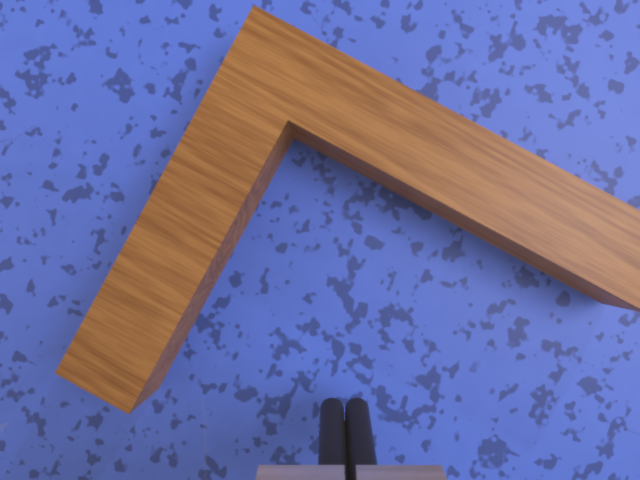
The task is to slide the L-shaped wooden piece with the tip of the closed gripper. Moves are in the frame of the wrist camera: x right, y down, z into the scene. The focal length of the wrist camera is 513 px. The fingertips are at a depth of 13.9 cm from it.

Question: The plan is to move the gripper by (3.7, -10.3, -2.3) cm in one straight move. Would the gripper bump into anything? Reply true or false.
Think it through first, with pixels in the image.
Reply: Path of the gripper's tip: (344, 423) to (514, 3)
Height above the table: 1.5 cm to 3.8 cm
Nothing is in the way.
Answer: false

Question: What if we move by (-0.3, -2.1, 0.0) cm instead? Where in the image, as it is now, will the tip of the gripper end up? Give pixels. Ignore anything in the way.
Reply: (331, 344)

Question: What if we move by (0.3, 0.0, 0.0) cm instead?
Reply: (356, 423)
